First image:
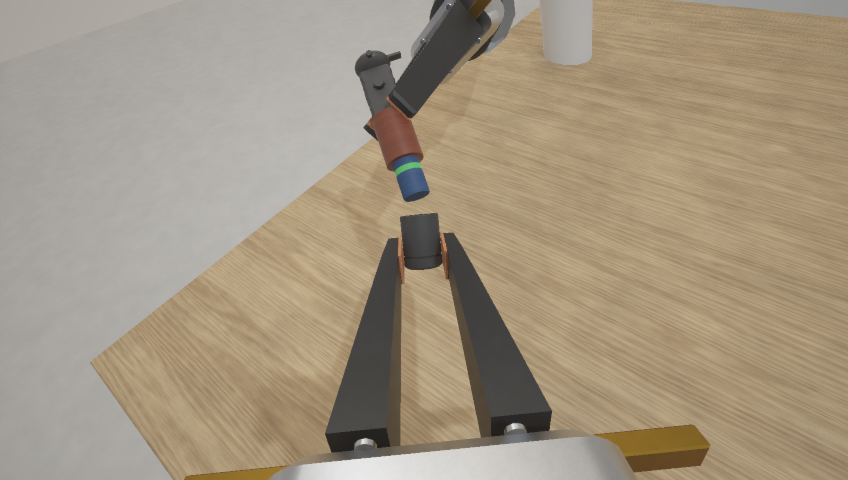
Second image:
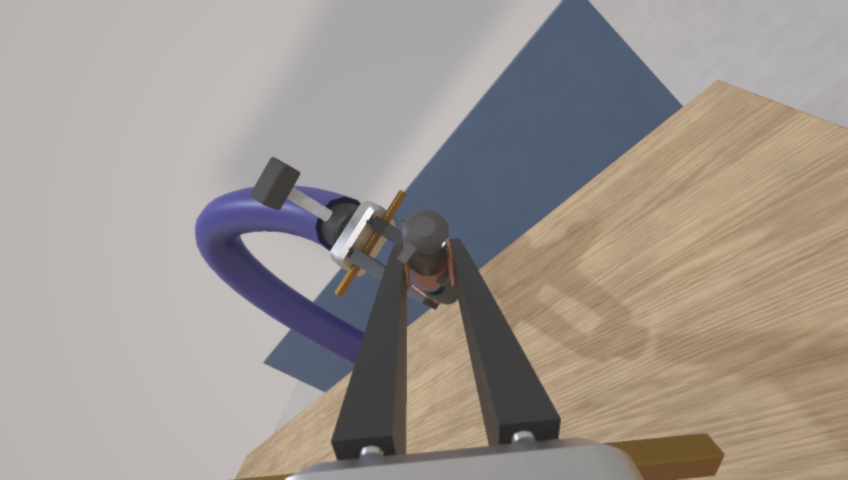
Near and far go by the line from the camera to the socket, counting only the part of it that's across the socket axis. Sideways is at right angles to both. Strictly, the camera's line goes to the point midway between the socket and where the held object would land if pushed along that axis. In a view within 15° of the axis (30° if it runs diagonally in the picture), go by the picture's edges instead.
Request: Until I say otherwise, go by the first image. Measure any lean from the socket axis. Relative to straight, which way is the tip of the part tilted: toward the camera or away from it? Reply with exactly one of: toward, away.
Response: toward
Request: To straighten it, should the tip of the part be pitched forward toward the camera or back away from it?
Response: The tip should be pitched back away from the camera.
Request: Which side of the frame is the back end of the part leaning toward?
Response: Left
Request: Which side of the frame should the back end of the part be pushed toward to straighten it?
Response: Right
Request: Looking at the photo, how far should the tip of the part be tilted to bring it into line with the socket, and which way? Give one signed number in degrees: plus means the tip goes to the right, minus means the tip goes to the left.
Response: -13°
